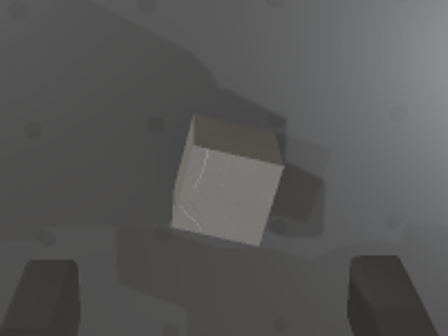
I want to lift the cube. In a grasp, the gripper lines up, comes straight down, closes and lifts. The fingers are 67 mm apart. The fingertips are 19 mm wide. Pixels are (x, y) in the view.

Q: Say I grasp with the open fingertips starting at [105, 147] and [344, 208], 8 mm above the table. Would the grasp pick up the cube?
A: Yes.
